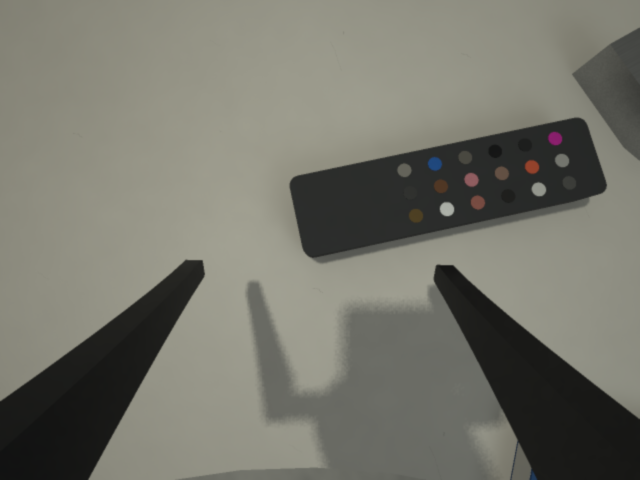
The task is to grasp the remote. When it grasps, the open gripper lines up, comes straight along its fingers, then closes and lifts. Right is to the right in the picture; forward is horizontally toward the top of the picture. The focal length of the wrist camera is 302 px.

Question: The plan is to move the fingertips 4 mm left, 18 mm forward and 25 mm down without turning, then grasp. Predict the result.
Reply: The fingers miss it, and close on air.

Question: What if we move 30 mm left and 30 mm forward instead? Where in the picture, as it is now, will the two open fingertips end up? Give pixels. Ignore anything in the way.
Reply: [132, 192] and [356, 196]

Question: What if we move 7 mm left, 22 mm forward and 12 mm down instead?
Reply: [200, 216] and [406, 221]

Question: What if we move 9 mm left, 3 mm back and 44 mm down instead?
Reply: [217, 274] and [386, 277]
